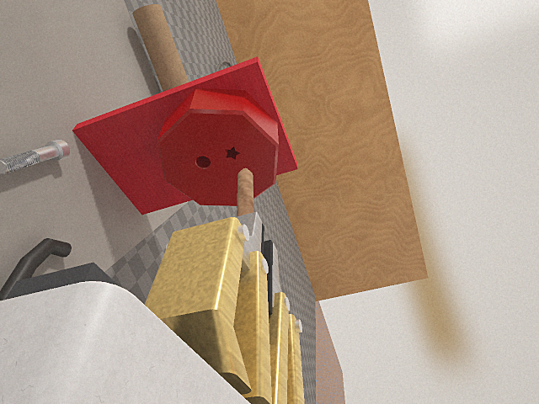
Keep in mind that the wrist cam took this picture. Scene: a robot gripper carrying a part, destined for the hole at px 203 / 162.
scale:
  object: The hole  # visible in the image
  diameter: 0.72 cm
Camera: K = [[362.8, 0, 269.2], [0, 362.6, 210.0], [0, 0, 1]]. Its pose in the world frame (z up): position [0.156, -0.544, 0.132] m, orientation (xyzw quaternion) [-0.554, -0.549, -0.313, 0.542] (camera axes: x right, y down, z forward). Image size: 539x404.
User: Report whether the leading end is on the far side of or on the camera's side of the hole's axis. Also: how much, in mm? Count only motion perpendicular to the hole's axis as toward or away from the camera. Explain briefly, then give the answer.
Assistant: Leading end at x=245, y=170, hole at x=203, y=162
Gap along the axis ≈ 18.4 mm
Pushed straight in, it lands at x=246, y=148
Its miss has a component of 20.5 px towards the camera
Scale that way ≈ 1.67 px/mm
Offset = 20.5 / 1.67 = 12.3 mm
Answer: 12.3 mm to the camera's side
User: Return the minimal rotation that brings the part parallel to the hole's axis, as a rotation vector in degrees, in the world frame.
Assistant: [1, 2, 0]
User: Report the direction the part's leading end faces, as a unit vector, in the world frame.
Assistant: [-0.82, 0.56, -0.04]
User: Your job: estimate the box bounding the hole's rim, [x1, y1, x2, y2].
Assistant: [196, 156, 210, 168]
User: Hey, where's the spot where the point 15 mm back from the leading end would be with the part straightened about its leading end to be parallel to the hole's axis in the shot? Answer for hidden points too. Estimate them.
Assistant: x=244, y=191
